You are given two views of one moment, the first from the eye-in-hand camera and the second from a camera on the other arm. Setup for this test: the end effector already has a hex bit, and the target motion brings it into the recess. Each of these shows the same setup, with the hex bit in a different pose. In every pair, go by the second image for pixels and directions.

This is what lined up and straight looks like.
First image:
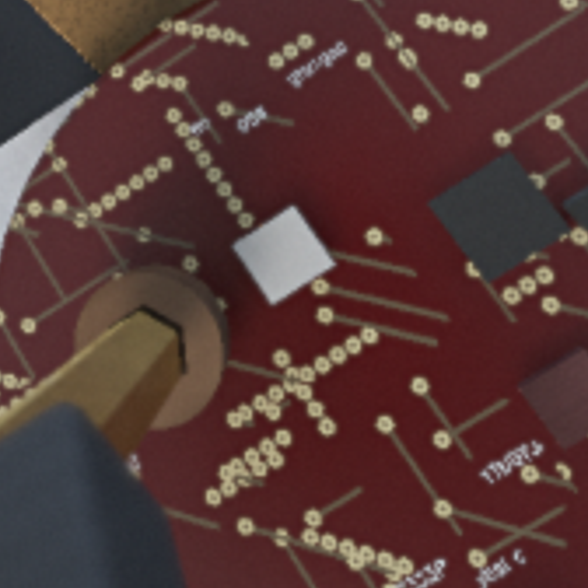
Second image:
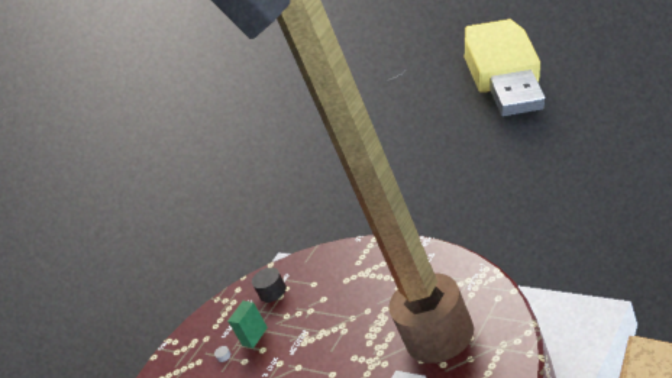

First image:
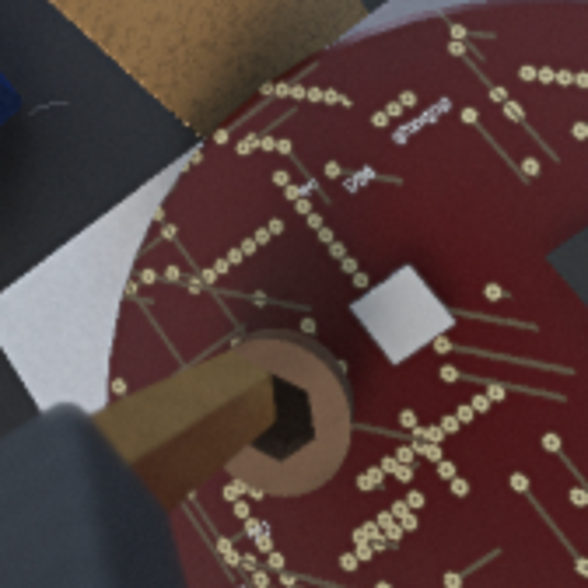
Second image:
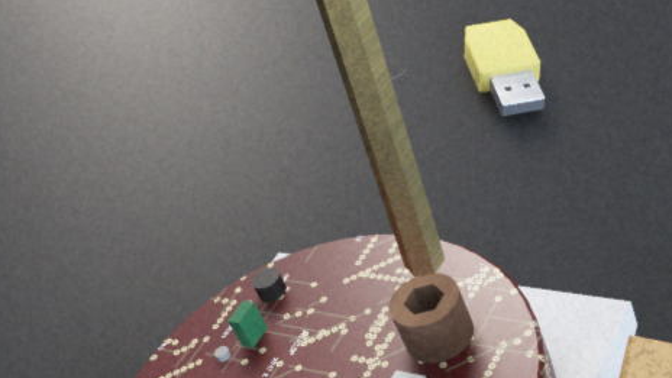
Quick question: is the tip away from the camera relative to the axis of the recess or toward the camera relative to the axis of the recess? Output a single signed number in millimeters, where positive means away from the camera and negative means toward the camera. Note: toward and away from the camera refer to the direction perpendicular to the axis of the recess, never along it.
-3
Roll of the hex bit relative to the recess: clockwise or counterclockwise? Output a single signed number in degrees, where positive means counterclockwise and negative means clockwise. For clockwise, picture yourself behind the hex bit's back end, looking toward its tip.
-3
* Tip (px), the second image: (425, 264)
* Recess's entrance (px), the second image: (423, 299)
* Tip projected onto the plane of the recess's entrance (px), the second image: (441, 301)
